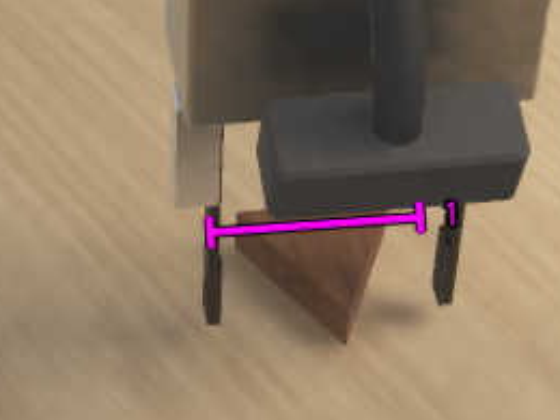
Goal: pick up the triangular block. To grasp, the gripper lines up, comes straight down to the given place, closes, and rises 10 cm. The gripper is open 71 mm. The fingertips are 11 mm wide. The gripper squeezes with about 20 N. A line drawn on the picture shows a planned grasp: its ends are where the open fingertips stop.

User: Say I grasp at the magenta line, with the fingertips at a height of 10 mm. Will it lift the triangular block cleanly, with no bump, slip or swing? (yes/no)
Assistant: yes
